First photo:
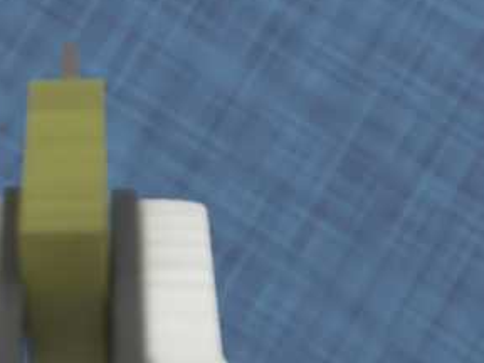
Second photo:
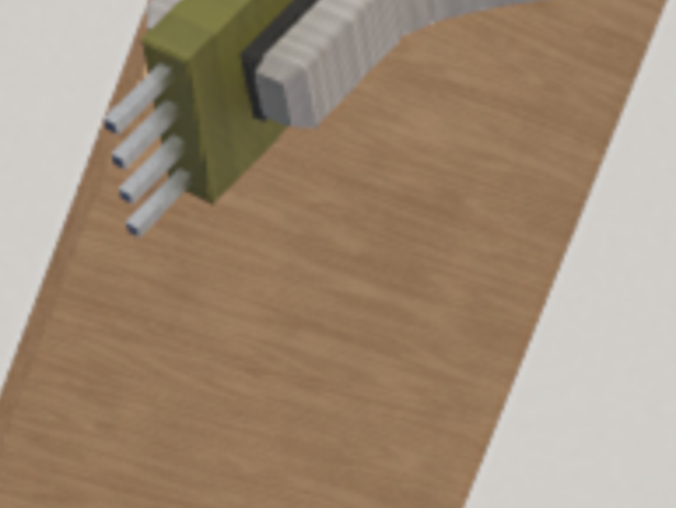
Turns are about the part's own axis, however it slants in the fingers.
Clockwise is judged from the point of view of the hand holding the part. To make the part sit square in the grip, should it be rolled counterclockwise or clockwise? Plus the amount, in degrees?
3.2 deg clockwise
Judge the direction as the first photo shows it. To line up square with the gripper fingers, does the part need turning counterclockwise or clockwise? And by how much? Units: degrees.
3.2 deg clockwise
